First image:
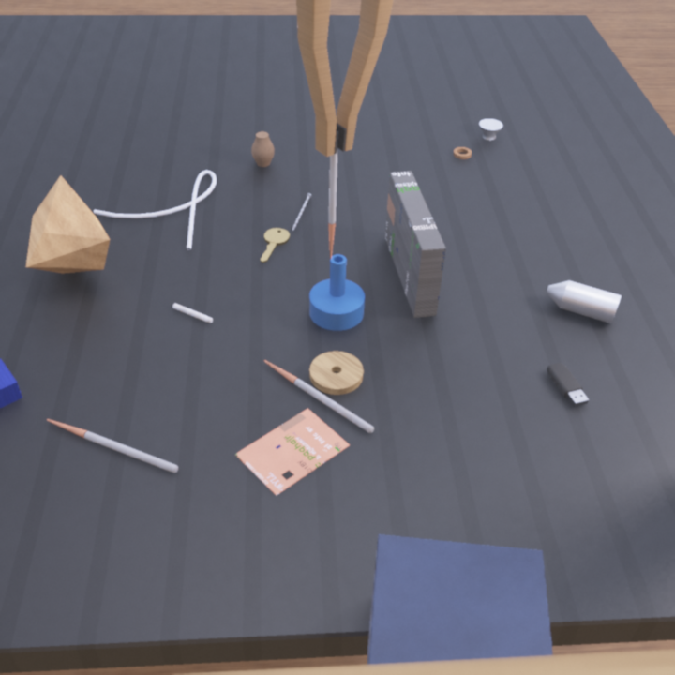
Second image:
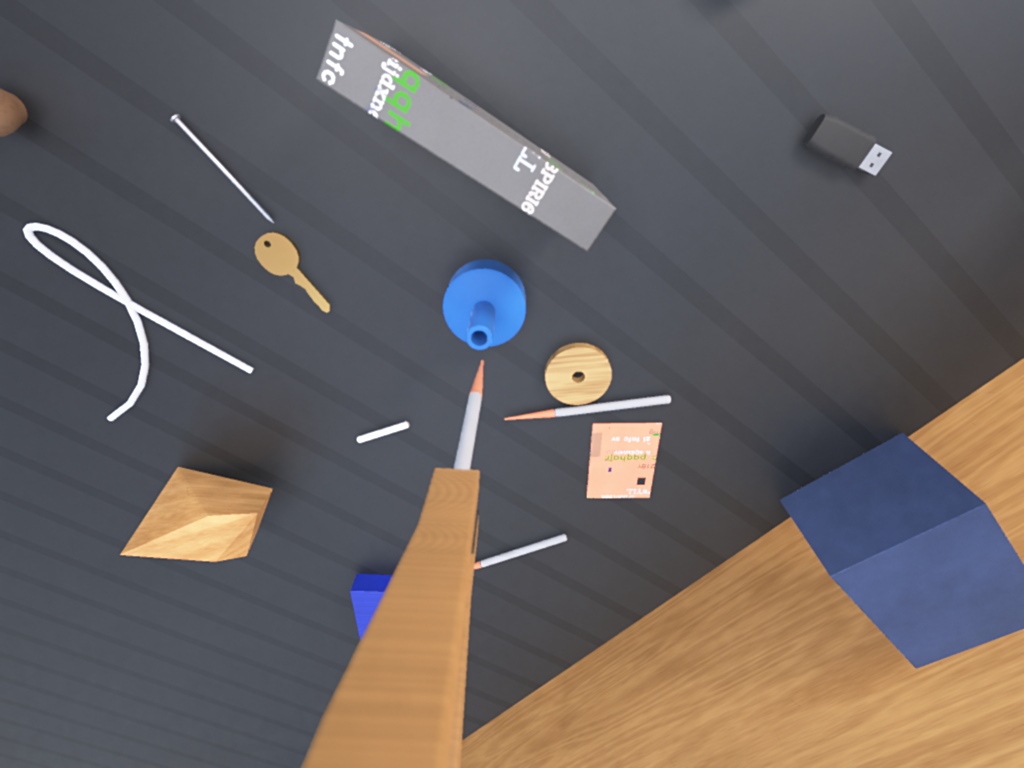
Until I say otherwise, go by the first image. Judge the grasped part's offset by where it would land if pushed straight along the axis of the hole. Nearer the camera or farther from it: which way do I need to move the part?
Farther from it.

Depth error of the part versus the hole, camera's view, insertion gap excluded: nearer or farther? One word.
nearer

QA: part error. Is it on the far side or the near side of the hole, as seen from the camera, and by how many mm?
Near side, 7.8 mm

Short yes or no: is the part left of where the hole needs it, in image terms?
Yes

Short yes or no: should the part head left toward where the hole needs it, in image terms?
No

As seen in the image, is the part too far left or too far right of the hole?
Too far left
